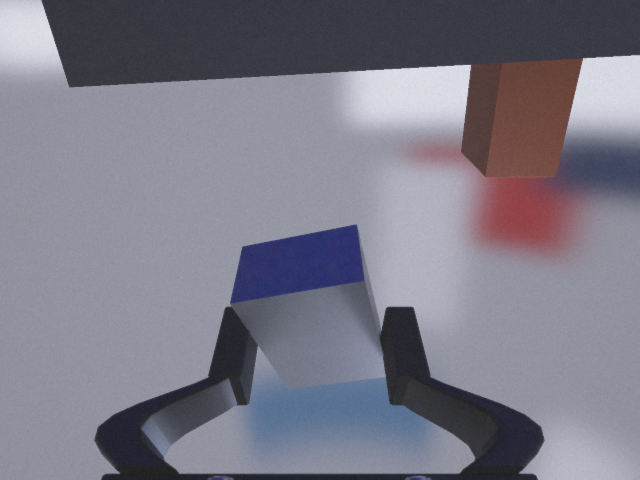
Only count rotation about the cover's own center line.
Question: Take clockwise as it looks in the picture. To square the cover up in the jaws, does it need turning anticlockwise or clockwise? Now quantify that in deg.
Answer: Clockwise, 14.0 degrees
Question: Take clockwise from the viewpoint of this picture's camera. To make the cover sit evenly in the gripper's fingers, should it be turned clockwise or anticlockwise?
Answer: Clockwise
